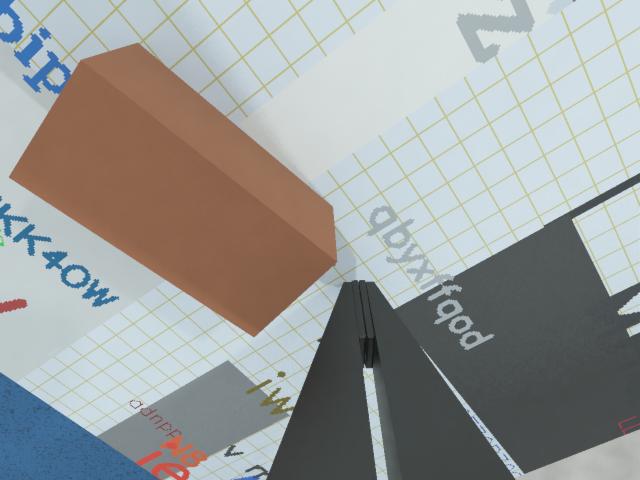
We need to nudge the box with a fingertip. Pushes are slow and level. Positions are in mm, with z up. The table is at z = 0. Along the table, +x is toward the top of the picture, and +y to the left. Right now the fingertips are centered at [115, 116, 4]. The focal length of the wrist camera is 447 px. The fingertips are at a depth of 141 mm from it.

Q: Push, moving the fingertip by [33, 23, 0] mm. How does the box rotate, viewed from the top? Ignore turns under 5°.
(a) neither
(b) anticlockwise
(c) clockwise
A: b

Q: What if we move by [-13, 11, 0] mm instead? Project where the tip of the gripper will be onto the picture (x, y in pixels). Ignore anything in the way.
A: [321, 325]
